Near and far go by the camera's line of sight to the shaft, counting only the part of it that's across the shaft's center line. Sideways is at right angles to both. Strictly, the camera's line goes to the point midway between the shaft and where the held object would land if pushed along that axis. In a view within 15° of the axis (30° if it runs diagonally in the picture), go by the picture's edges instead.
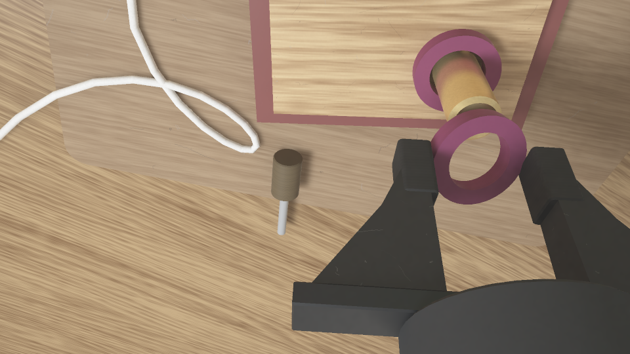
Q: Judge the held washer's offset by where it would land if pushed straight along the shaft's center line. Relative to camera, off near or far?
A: Far
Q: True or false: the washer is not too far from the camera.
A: False
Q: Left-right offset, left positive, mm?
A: 4.7 mm
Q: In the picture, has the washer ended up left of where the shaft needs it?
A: Yes
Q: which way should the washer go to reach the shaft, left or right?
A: right
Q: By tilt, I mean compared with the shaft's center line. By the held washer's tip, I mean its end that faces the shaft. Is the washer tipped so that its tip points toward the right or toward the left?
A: Its tip points toward the left.
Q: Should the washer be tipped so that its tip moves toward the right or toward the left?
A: Its tip should move toward the right.
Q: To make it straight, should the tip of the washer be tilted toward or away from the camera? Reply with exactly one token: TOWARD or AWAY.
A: TOWARD
